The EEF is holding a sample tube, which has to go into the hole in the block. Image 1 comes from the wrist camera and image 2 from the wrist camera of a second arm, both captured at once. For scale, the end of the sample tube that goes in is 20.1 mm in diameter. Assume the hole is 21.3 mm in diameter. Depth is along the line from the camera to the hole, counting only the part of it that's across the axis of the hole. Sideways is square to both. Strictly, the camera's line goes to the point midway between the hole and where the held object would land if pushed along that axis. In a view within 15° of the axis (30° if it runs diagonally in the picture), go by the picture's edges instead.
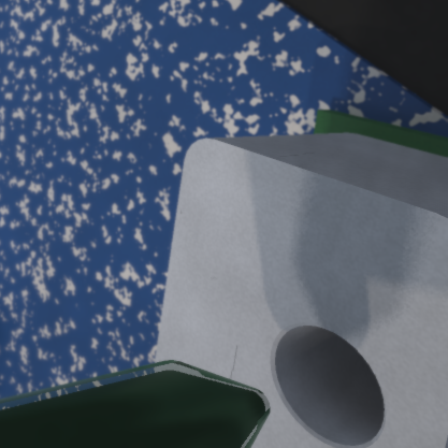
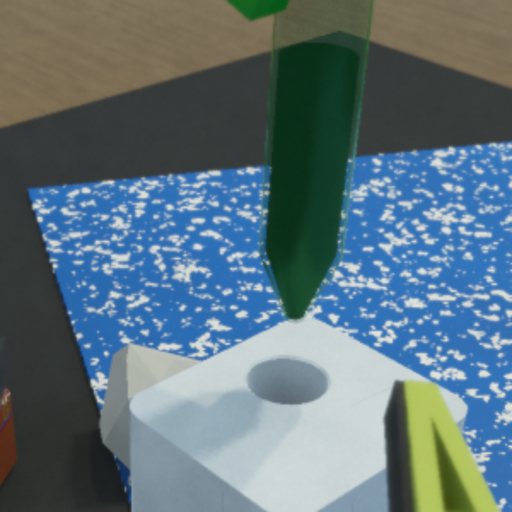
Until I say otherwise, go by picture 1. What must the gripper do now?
It's lined up and straight, so guide it straight in.
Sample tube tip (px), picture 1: [257, 402]
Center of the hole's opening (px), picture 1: [323, 384]
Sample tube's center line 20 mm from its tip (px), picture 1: [179, 425]
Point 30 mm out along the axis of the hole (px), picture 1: [217, 415]
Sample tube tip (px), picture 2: [294, 317]
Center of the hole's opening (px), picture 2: [287, 379]
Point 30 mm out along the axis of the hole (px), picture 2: [296, 277]
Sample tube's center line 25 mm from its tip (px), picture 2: [303, 226]
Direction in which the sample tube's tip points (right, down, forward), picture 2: [-0.01, 0.78, 0.62]
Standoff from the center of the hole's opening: 1.9 cm
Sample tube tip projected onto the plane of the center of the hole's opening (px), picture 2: [288, 379]
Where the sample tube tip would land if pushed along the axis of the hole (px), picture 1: [321, 384]
